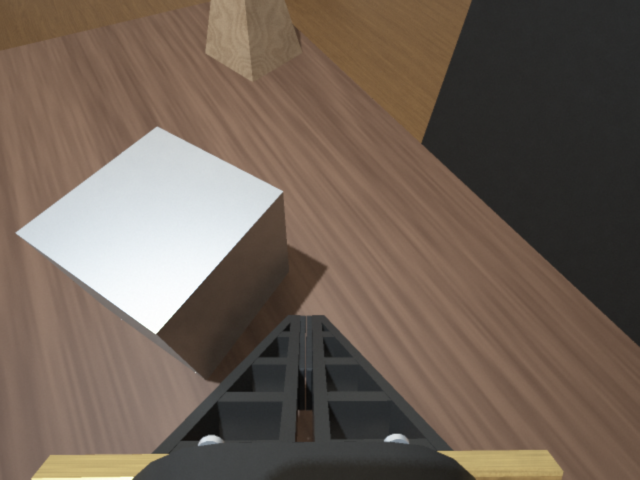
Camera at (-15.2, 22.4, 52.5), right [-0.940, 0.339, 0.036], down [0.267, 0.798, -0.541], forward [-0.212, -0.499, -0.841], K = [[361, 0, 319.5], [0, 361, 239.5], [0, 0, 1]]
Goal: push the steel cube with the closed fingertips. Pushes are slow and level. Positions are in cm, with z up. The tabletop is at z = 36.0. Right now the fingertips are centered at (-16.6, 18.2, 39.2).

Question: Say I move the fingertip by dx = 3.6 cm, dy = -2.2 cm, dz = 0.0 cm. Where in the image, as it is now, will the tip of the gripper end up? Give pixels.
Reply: (200, 310)

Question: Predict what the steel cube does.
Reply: It slides, and turns clockwise by about 15° (seen from above).

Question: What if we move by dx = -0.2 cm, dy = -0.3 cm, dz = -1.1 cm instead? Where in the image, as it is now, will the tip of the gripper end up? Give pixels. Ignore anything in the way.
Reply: (308, 333)
